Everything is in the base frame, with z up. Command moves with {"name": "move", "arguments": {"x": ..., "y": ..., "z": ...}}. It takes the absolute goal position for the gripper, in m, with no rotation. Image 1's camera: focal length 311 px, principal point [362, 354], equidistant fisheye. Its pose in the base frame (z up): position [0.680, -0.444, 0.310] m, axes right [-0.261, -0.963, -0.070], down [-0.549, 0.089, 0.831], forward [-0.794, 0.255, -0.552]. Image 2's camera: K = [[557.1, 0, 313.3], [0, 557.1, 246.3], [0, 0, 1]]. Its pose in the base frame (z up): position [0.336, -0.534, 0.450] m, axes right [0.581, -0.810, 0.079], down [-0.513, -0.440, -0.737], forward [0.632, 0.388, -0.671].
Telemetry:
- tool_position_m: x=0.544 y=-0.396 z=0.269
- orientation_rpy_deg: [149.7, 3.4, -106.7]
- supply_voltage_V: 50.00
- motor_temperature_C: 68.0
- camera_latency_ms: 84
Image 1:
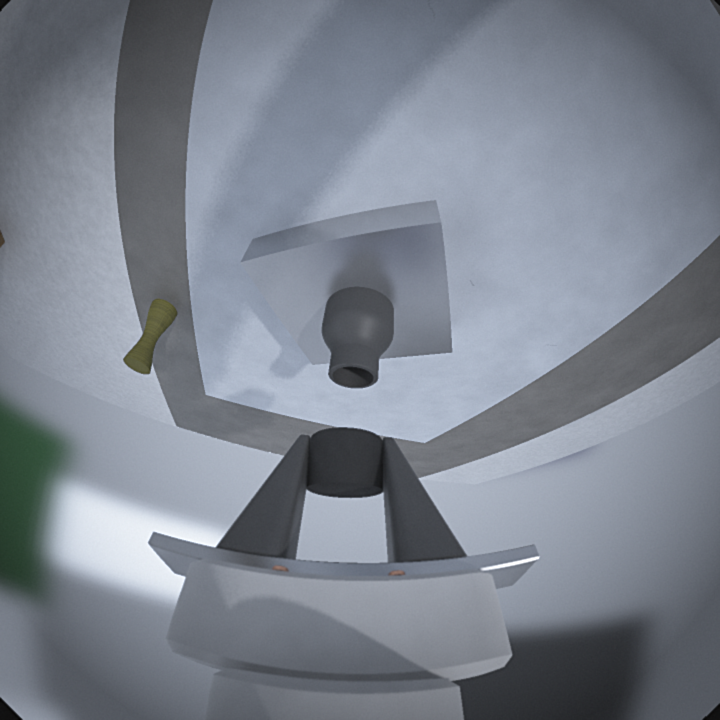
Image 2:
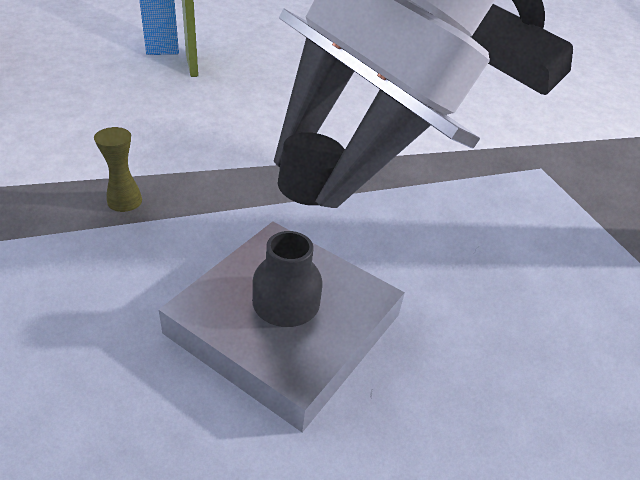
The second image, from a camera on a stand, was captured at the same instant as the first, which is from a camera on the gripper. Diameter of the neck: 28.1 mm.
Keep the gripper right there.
{"name": "move", "arguments": {"x": 0.544, "y": -0.396, "z": 0.269}}
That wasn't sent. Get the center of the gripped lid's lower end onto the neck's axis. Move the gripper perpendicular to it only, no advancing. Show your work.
Now at x=0.544 y=-0.396 z=0.269
Move by x=-0.009 y=0.003 z=0.000
x: 0.544 - 0.009 = 0.535
y: -0.396 + 0.003 = -0.393
z: 0.269 + 0.000 = 0.269
=> {"name": "move", "arguments": {"x": 0.535, "y": -0.393, "z": 0.269}}
